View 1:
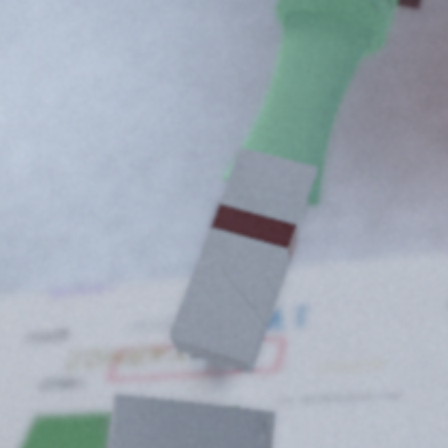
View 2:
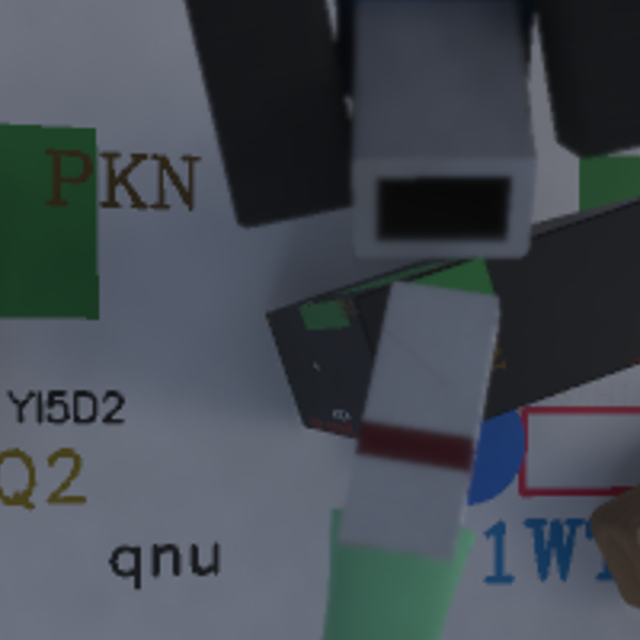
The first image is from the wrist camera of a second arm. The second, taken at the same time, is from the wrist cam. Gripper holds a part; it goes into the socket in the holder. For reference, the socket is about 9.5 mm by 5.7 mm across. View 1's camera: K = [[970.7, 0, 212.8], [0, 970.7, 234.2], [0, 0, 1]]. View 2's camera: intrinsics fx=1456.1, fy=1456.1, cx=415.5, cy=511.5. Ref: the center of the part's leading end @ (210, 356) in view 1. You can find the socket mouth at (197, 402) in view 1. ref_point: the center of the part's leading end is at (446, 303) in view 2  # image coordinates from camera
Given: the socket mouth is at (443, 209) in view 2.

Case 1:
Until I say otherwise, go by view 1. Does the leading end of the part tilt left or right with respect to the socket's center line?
left
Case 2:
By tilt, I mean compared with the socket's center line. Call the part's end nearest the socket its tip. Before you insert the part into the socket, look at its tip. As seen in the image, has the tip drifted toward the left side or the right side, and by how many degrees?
The left side, 13 degrees
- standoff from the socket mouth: 4.5 mm
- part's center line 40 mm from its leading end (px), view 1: (329, 28)
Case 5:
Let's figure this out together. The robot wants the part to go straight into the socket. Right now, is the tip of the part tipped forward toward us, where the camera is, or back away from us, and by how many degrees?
Forward toward us, 12 degrees.
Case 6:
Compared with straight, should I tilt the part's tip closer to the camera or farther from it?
Farther from the camera.
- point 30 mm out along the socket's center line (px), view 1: (232, 88)
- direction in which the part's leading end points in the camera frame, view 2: [0.17, -0.90, 0.39]
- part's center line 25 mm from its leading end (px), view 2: (387, 603)
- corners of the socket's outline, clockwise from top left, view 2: (380, 180), (507, 180), (502, 237), (381, 238)
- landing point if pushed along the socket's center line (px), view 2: (444, 263)
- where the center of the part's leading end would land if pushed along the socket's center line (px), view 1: (205, 402)
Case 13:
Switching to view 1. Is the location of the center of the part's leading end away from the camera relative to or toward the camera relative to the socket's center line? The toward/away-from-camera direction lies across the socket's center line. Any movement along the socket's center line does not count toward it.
away
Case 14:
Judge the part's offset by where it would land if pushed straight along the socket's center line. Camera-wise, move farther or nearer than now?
Nearer
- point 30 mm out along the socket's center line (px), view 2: (459, 526)
